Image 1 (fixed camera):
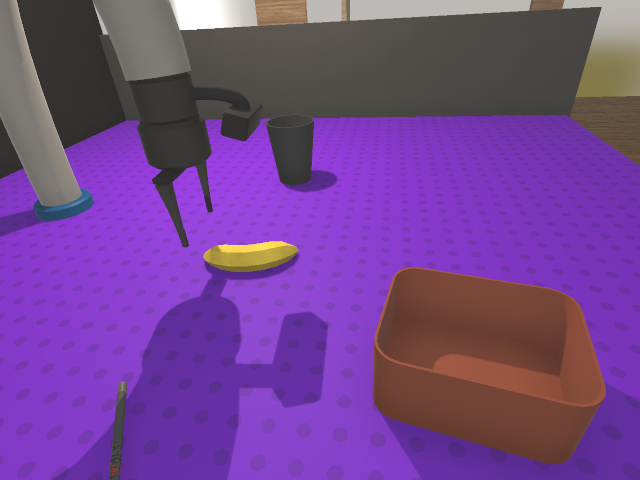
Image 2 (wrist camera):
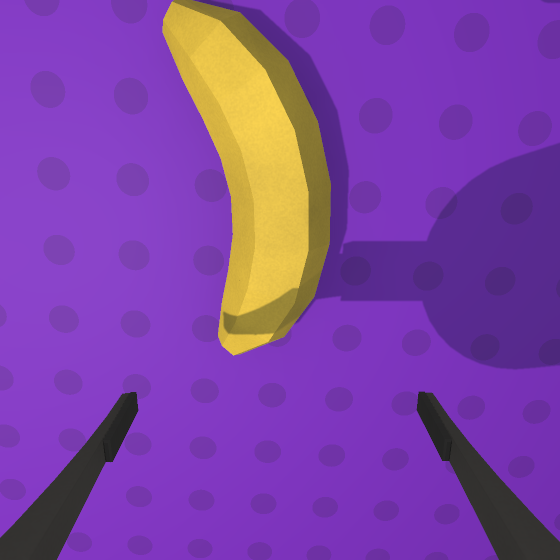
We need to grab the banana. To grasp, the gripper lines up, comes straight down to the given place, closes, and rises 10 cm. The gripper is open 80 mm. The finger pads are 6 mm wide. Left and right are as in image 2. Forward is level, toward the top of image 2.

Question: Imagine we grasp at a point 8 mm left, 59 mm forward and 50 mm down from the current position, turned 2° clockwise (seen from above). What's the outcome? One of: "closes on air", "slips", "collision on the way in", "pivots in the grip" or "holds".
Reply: holds
